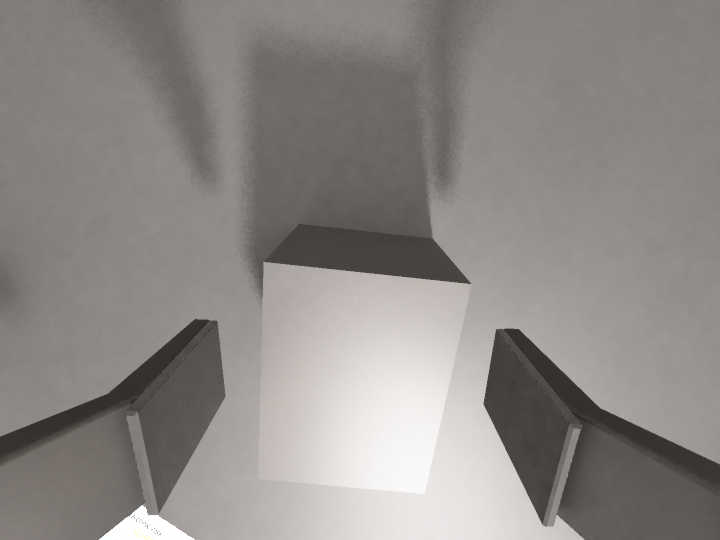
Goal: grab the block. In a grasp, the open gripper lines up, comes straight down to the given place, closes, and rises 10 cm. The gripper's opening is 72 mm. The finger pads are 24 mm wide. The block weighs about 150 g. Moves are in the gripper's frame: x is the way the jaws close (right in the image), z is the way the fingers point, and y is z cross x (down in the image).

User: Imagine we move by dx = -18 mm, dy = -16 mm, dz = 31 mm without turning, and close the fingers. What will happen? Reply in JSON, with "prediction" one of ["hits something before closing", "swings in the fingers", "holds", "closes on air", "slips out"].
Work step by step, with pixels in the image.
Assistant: Open fingertips: [198, 265] and [410, 271]
Their height above the table: 15 mm
Way in: a finger hits the block at [439, 279].
Answer: {"prediction": "hits something before closing"}

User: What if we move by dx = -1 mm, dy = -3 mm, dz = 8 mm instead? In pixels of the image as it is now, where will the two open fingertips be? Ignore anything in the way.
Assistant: [227, 334] and [475, 341]

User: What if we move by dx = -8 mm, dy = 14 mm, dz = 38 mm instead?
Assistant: [243, 336] and [429, 341]

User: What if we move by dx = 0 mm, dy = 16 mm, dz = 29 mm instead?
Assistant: [257, 353] and [454, 359]

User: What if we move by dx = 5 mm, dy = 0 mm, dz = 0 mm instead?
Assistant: [240, 360] and [507, 367]
